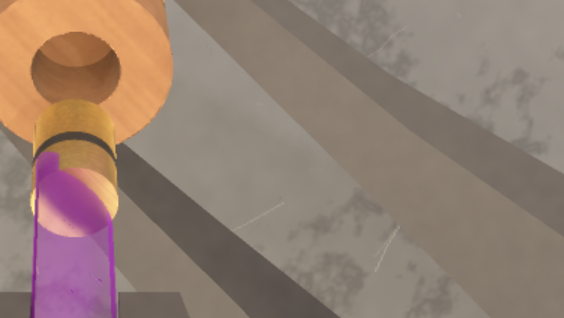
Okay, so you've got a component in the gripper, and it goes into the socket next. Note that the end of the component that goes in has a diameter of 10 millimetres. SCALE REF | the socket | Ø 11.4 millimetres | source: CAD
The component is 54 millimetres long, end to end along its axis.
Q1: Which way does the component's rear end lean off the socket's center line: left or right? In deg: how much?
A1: 0°
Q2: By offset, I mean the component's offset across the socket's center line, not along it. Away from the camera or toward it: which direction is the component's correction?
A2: Toward the camera.
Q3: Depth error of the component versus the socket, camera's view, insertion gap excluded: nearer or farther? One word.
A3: farther
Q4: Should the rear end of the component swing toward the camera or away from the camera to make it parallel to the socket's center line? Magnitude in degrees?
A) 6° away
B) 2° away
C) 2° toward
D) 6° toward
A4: C
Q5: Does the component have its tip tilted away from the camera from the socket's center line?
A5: no
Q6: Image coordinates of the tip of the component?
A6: (74, 130)
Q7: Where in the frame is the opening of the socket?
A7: (75, 72)
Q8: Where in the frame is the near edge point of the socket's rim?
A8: (75, 32)
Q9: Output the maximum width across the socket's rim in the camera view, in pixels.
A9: 90 px
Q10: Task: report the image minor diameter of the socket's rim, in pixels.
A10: 77 px
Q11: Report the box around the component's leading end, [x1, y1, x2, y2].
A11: [36, 98, 112, 161]
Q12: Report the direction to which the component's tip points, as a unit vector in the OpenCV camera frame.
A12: [0.00, -0.45, 0.89]
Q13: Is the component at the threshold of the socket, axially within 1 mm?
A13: no
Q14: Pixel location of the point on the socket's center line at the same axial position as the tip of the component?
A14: (75, 96)
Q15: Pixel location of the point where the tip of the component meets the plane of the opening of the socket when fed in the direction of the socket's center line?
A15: (74, 105)
